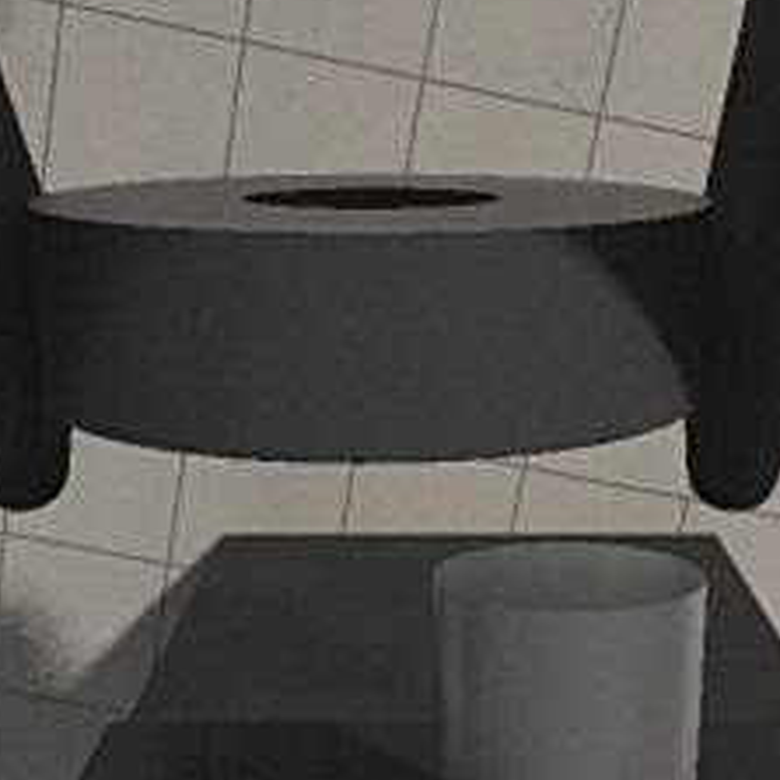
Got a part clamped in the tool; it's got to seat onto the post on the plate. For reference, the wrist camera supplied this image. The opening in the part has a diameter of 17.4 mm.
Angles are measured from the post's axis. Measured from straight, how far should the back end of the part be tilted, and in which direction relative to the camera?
2°, away from the camera

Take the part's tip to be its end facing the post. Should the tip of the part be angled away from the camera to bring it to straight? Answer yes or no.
no

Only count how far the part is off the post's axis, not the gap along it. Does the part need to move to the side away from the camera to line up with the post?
No

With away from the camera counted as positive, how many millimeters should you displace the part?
-19.8 mm

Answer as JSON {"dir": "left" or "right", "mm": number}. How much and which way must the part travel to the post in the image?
{"dir": "right", "mm": 12.7}
